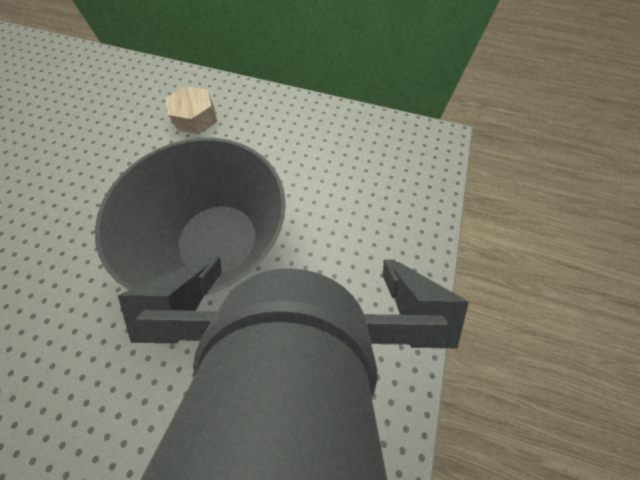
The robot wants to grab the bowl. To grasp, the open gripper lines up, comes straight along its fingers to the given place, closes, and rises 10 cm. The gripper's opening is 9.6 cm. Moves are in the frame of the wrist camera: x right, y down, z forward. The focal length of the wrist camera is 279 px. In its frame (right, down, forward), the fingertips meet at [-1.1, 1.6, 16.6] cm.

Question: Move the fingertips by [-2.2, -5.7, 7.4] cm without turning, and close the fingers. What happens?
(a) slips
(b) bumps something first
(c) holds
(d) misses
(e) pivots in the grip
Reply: e

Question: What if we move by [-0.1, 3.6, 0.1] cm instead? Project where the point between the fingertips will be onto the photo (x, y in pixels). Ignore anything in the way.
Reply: [300, 326]

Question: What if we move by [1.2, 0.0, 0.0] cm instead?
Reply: [322, 266]
